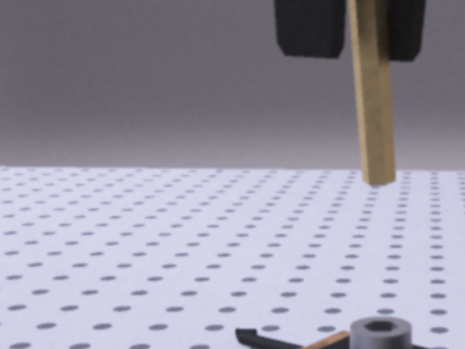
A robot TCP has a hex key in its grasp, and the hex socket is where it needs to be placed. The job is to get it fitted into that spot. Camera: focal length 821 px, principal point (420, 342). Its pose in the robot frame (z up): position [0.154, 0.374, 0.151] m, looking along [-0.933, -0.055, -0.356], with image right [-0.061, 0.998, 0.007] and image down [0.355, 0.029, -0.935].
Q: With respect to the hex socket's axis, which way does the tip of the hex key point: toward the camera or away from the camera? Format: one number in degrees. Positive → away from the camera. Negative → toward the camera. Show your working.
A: If it were straight, the hex key would be seen about 80° from end-on
It's seen about 76° from end-on
Its tail end leans 80 - 76 = 4° toward the camera, so its tip points away from the camera
Final answer: 4
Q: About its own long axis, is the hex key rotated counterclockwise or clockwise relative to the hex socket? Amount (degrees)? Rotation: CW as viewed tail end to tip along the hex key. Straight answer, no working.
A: 0°
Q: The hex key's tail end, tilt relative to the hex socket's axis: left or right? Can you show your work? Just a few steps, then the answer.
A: Tip at (379, 182)
20 mm back along its center line: (370, 49)
If it were straight, that would be at (378, 48)
The difference has a component of 7.6 px left
At about 6.74 px/mm, that's 7.6 / 6.74 = 1.1 mm
Its tail end leans asin(1.1 / 20) = 3° that way, so its tip points right
Final answer: Left
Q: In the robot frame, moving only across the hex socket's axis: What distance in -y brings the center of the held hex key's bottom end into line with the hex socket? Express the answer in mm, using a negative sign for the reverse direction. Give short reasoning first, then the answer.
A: Move right ≈ 0.0 mm, along [-0.11, 0.99, 0.00]
Move away from the camera ≈ 0.0 mm, along [-0.99, -0.11, 0.00]
y: 0.0 × 0.99 + 0.0 × -0.11 = 0.0 mm
Final answer: 0.0
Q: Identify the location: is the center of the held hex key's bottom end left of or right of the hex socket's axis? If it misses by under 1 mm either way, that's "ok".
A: ok
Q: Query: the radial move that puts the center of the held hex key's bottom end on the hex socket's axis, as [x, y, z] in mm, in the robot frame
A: [0.0, 0.0, 0.0]
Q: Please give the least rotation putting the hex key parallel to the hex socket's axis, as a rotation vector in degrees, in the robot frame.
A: [-3, -5, 0]
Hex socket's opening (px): (380, 326)
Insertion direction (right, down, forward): [-0.01, 0.93, 0.36]
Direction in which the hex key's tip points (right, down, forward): [0.05, 0.90, 0.43]
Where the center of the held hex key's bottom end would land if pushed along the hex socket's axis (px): (380, 326)
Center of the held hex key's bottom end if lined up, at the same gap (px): (379, 182)
